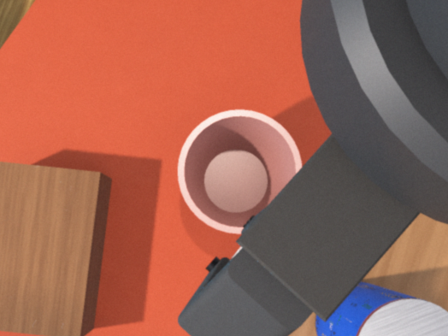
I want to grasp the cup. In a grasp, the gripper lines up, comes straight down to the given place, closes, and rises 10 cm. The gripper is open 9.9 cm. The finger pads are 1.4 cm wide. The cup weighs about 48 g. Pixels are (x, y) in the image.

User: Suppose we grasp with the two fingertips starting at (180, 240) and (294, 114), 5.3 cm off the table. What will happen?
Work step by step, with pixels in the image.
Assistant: Way in: clear.
The fingers overlap it by 2.3 cm from their tips.
Width at the pads: 6.7 cm
Once gripped, the pads press on it head-on.
Weight: about 48 g
Center of mass: (237, 177), 0.1 cm horizontally from the middle of where it's gripped
The pads can hold that.
Answer: It's held firmly, and lifts cleanly.
